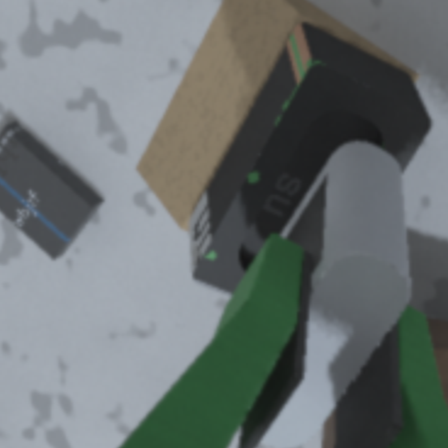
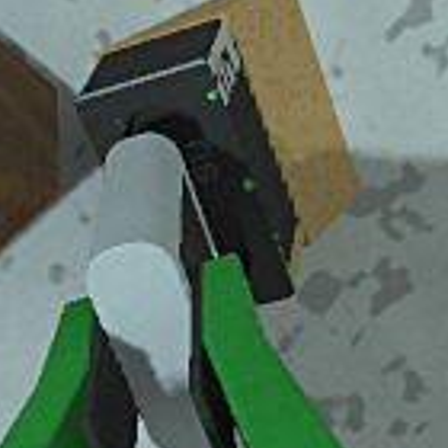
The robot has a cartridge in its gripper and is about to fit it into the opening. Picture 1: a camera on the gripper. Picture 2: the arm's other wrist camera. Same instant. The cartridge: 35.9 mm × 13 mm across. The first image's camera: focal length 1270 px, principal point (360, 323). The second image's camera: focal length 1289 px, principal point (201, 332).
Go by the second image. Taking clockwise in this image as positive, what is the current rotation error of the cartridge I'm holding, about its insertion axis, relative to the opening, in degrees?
+2°
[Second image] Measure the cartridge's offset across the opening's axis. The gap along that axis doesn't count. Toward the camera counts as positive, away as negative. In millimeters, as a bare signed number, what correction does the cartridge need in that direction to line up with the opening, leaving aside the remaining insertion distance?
1.4
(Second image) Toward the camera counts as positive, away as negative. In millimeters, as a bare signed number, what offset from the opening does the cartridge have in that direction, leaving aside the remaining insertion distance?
-1.4
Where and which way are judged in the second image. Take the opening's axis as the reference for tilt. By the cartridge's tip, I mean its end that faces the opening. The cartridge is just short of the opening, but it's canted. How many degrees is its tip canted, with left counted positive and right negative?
+7°
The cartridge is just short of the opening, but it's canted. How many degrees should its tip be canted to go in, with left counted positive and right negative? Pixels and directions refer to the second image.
-7°
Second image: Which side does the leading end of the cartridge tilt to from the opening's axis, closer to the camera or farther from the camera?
farther
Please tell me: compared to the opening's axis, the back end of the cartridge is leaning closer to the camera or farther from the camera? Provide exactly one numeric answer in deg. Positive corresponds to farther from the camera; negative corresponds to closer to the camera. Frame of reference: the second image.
-6
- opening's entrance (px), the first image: (309, 202)
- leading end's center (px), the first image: (326, 231)
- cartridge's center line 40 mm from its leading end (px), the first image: (320, 347)
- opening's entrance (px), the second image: (188, 201)
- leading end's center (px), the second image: (168, 230)
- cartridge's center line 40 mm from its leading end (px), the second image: (162, 347)
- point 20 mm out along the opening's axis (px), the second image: (169, 257)
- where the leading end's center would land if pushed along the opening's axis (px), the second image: (177, 204)
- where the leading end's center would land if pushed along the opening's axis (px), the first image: (320, 205)
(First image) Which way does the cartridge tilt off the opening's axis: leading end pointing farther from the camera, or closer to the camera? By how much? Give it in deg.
farther, 6 deg
